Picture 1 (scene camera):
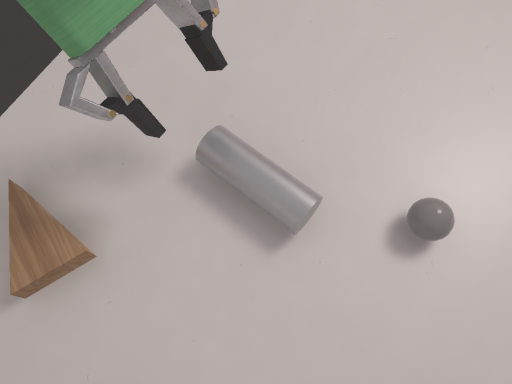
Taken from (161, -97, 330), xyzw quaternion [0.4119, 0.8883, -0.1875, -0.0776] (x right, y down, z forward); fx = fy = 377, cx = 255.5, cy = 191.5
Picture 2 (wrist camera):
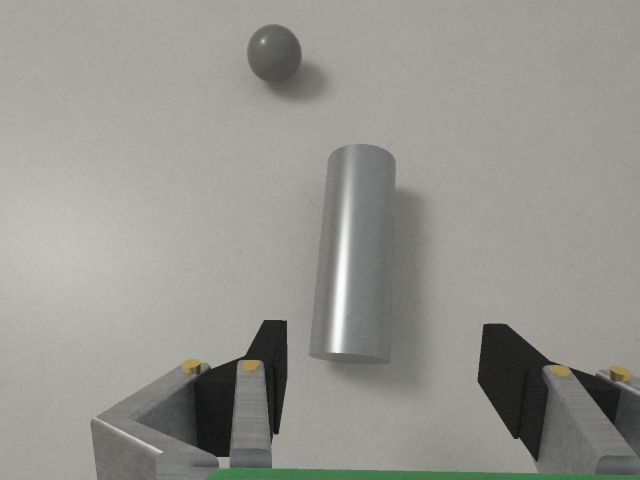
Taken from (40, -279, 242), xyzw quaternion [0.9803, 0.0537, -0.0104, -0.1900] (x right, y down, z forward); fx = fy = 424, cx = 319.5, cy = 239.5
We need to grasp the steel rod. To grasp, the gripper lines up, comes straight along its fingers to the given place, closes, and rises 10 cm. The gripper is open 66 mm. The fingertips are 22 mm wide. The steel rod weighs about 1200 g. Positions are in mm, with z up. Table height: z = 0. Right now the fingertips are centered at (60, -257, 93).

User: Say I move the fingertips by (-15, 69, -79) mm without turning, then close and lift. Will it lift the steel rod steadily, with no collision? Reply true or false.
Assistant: true
